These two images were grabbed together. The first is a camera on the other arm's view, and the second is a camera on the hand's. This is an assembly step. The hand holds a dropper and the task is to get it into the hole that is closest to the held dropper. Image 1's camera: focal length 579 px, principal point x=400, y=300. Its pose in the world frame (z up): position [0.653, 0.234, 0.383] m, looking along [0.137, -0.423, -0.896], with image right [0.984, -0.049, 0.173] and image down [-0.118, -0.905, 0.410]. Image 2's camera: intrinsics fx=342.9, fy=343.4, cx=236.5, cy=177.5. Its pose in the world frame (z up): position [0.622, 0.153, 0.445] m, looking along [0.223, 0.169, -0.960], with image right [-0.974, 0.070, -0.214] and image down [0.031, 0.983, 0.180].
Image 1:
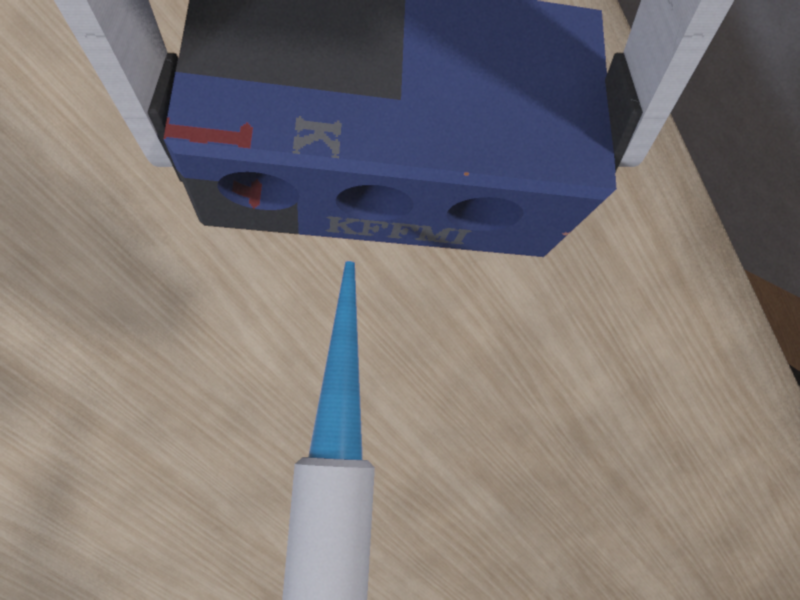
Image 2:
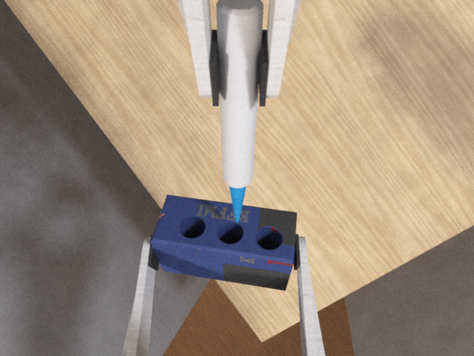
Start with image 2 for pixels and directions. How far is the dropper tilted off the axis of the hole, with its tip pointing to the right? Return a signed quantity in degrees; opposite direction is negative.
-1
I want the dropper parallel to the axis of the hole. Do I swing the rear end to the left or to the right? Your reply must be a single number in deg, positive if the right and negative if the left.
-1
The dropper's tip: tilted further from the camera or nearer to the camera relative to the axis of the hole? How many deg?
Nearer, 3 degrees
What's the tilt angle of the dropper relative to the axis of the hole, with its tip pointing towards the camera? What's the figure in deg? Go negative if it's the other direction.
3
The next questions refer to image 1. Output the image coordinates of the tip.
x=350, y=262
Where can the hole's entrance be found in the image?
x=374, y=203
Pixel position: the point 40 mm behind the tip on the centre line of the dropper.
x=330, y=521
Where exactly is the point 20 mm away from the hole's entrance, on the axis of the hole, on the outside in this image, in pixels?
x=368, y=317
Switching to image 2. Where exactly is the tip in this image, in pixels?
x=237, y=220
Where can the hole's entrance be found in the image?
x=230, y=232
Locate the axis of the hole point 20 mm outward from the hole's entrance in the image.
x=229, y=210
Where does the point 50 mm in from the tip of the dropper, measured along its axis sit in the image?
x=238, y=143
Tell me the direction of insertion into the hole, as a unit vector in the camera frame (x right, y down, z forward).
[0.01, 0.61, 0.79]
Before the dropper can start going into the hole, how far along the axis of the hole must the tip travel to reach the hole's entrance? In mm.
11 mm
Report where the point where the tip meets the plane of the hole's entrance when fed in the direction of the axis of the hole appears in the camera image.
x=237, y=231
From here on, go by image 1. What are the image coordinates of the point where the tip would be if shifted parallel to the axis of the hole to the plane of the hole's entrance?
x=354, y=203
